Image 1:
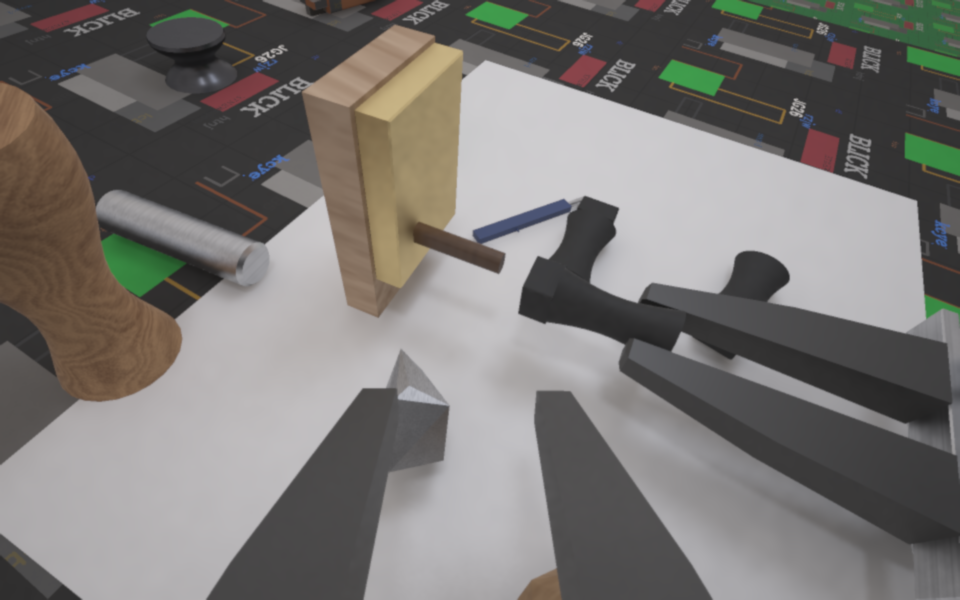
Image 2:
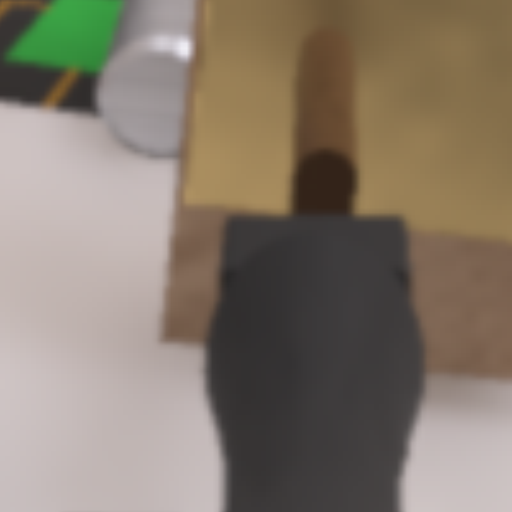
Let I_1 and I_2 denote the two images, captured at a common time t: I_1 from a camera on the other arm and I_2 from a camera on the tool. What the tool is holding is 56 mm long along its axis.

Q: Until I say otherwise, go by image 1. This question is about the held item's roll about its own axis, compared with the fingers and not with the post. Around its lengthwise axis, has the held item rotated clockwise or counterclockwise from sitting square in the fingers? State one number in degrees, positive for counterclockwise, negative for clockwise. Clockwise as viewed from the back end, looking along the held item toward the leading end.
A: +1
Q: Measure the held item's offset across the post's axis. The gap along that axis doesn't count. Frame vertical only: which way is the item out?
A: Toward the bottom
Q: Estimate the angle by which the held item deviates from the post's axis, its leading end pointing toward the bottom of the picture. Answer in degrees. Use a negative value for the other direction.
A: 0
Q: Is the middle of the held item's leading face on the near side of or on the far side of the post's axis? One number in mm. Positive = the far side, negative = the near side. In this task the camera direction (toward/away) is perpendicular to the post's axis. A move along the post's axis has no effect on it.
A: +5.0
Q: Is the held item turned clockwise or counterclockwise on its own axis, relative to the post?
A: counterclockwise
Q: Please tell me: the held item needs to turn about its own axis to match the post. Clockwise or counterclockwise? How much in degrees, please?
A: 7° clockwise
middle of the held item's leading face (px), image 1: (527, 285)
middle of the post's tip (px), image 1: (502, 263)
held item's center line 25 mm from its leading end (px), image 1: (589, 308)
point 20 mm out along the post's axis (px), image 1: (551, 282)
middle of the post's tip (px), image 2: (323, 195)
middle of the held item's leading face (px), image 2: (315, 310)
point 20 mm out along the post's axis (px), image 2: (323, 289)
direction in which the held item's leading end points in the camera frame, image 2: [-0.01, -0.40, 0.91]
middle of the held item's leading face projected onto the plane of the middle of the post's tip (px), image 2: (316, 257)
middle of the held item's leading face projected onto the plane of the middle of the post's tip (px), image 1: (500, 275)
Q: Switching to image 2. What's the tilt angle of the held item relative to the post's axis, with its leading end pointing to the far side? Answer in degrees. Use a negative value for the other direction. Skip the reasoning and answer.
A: 0
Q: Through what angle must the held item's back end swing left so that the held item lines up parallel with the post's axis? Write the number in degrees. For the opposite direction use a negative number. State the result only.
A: 0
